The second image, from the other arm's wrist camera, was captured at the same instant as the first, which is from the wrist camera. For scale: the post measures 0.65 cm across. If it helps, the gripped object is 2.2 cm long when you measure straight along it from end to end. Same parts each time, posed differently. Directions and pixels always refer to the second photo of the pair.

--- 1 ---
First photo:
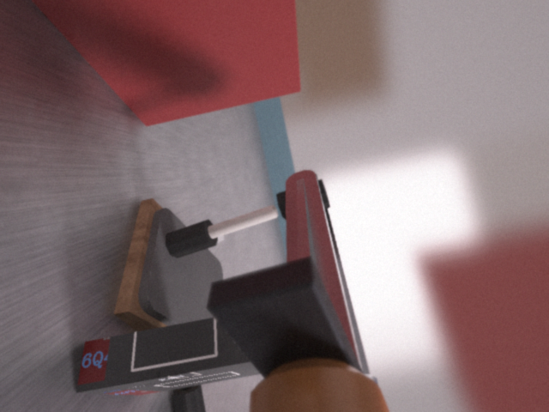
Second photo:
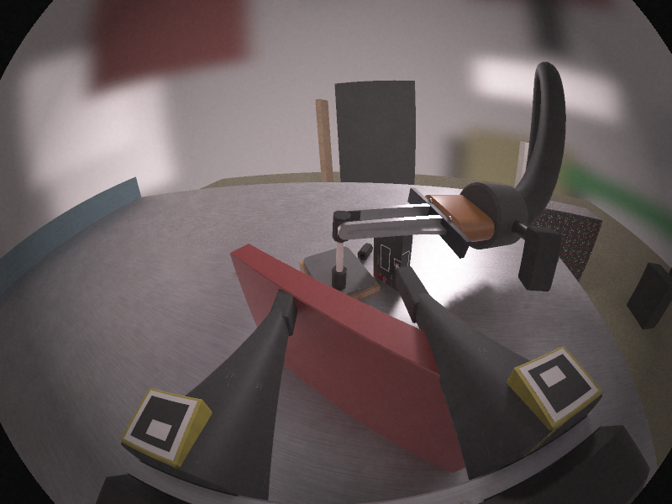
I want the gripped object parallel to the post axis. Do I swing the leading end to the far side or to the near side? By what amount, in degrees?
far side, 1°
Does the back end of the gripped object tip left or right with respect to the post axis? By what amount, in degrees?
right, 2°
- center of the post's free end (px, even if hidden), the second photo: x=340, y=240

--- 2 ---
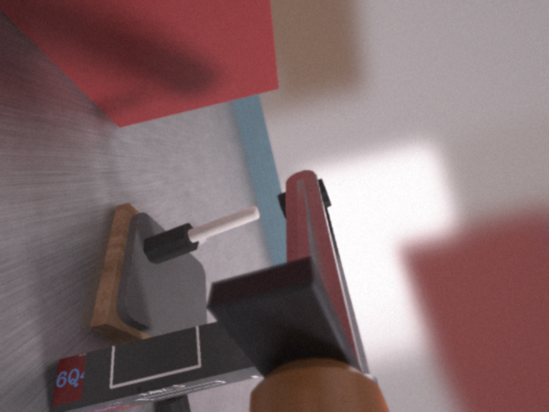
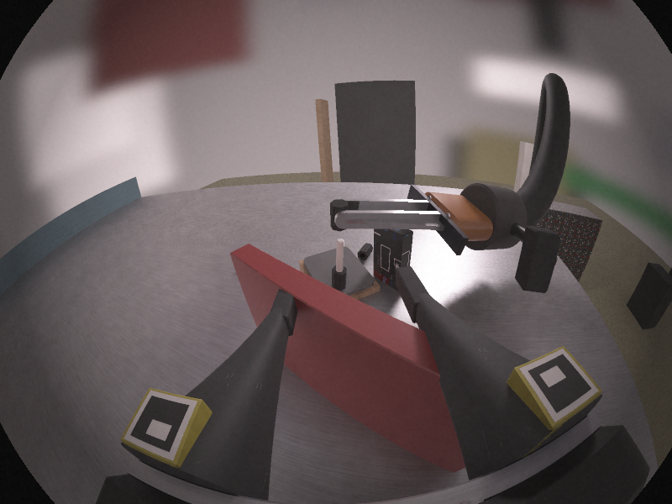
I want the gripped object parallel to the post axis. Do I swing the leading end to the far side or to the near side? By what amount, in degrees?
0°
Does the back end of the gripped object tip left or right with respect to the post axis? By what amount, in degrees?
0°
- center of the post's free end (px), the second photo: x=340, y=240

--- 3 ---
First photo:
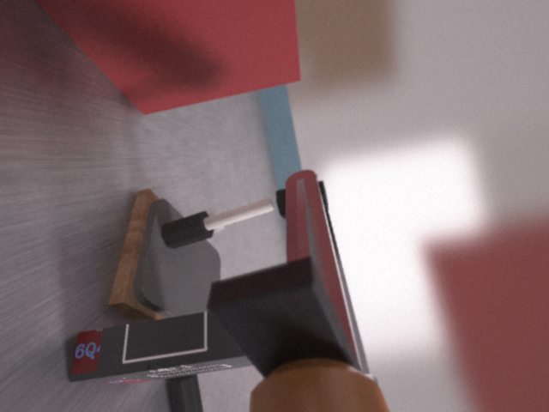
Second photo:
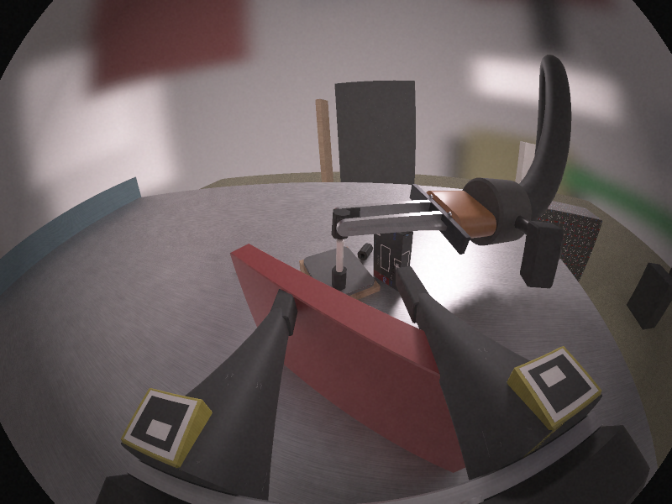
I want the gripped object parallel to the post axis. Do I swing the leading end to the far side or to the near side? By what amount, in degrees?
far side, 5°
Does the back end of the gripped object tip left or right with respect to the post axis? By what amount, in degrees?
right, 3°
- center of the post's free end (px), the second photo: x=340, y=240

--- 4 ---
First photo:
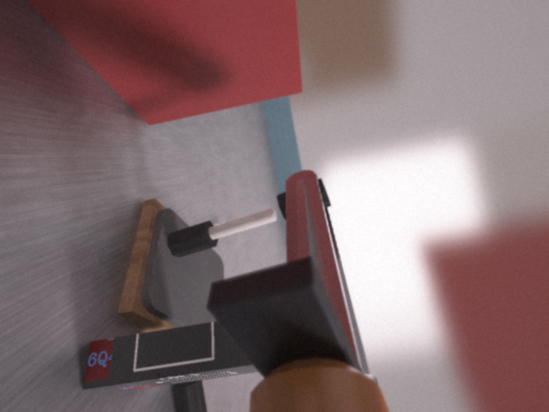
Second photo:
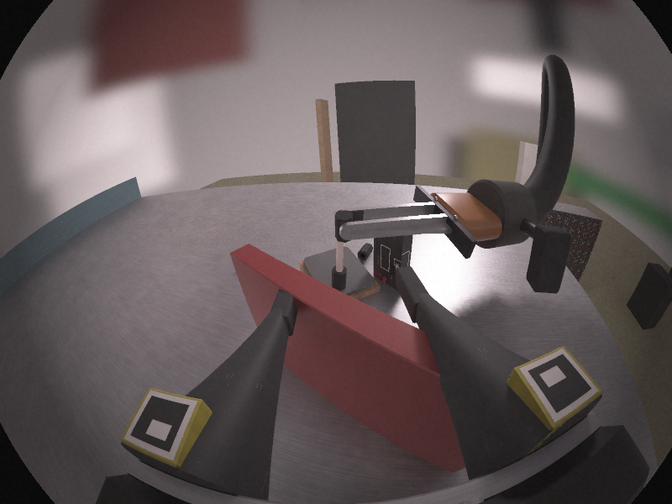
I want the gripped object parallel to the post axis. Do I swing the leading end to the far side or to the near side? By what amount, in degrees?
near side, 3°
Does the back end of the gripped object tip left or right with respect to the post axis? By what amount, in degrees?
left, 2°
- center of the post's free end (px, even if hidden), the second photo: x=340, y=240

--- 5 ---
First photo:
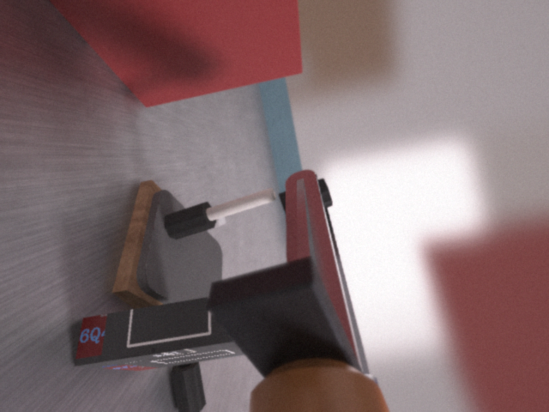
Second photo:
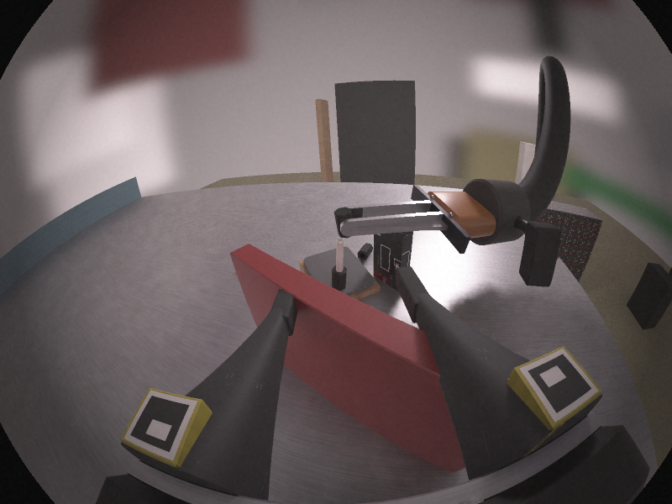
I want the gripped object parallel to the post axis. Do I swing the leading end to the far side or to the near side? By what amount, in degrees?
far side, 2°
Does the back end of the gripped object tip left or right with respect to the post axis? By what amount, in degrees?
left, 10°
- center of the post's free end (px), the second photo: x=340, y=240

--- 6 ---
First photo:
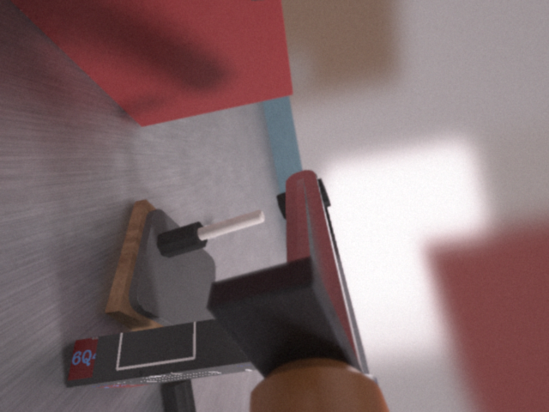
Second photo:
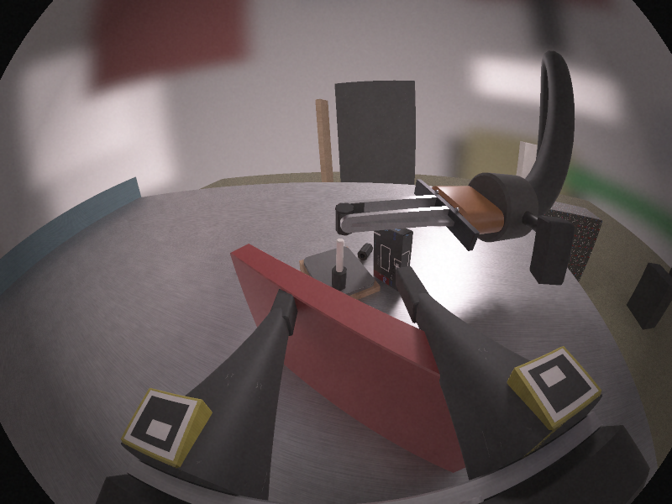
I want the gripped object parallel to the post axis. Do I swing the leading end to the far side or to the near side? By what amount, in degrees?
near side, 3°
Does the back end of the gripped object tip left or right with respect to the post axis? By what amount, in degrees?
left, 1°
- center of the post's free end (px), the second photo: x=340, y=240
